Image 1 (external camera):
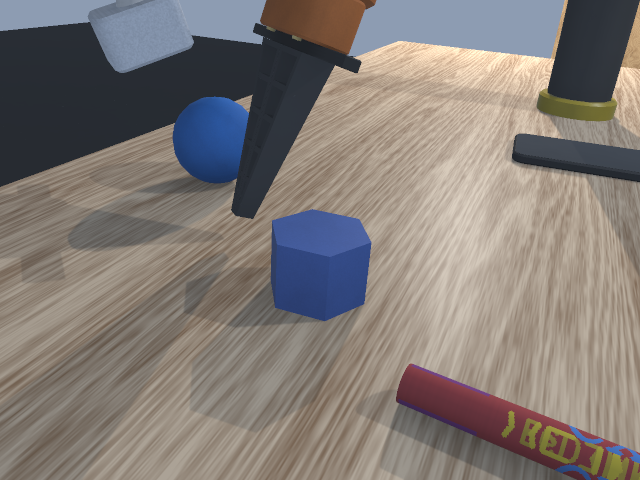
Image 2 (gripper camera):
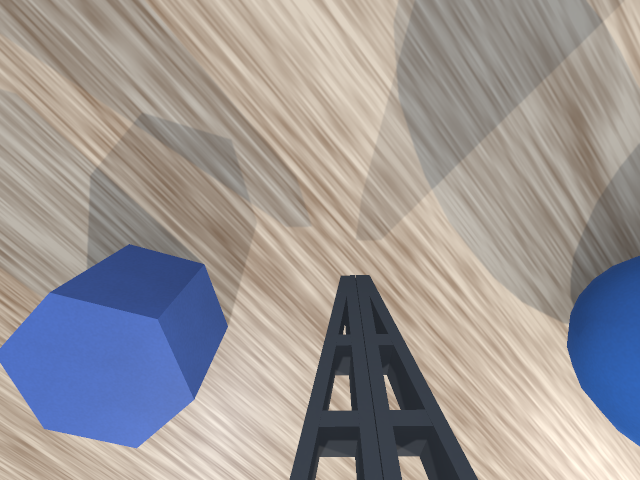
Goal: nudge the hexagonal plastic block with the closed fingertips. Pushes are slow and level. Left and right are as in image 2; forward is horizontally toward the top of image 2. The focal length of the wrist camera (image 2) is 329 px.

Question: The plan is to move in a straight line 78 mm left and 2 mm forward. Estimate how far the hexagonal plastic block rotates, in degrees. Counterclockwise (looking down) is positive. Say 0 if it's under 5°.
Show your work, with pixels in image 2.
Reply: The push goes from [354, 288] to [96, 282].
In image 2, it goes mostly left.
The center of mass is at [132, 337]. Projected to the push's height, it's at [135, 334].
The push's line passes above the center of mass.
Pushing left, above the center of mass, turns it counterclockwise.
Answer: 31

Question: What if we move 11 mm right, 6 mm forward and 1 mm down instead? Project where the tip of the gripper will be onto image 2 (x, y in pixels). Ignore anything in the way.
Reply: [390, 269]
